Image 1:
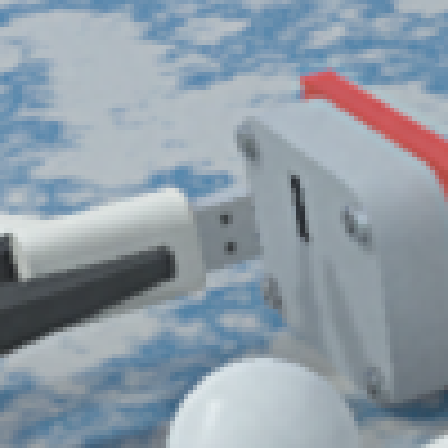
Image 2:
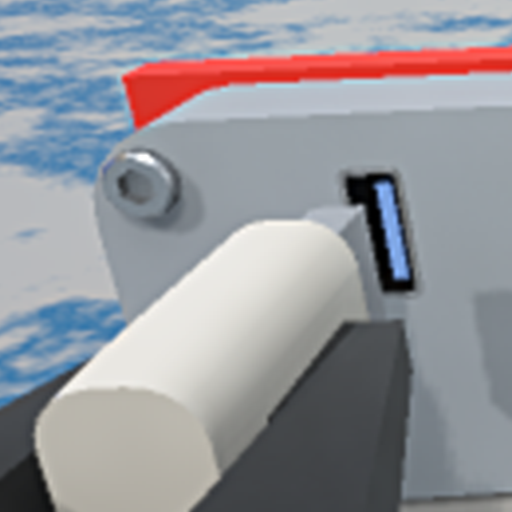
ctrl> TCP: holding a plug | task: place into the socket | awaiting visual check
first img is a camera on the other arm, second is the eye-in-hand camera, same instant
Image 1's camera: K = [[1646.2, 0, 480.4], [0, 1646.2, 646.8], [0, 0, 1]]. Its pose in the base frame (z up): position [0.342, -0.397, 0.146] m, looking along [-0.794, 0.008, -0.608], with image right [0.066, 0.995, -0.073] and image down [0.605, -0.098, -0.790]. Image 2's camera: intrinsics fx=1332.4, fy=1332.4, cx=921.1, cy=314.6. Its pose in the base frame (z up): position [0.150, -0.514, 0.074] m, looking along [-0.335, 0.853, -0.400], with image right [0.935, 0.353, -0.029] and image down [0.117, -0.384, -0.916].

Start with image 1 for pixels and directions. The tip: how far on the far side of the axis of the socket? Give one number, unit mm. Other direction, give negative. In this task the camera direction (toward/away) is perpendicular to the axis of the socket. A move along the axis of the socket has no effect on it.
-0.1
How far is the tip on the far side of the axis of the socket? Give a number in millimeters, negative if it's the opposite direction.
-0.1
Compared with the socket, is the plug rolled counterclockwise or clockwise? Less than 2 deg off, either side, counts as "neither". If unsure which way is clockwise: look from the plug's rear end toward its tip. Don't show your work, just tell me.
neither
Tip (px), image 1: (252, 221)
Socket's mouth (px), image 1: (299, 208)
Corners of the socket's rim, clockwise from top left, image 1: (289, 171), (300, 179), (309, 244), (299, 236)
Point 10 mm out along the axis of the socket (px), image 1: (248, 222)
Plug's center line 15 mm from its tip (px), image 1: (174, 243)
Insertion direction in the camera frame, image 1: [0.87, -0.35, 0.35]
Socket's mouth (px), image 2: (380, 234)
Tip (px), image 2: (351, 269)
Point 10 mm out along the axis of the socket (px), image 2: (348, 272)
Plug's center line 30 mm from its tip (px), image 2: (219, 426)
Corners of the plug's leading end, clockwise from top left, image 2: (312, 207), (364, 204), (389, 328), (339, 331)
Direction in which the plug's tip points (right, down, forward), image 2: [-0.08, -0.40, 0.91]
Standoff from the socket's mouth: 9.2 mm
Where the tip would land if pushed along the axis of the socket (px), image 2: (381, 234)
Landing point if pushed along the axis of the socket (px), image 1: (299, 208)
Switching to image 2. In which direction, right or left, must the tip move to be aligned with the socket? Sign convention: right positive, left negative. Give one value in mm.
-0.1
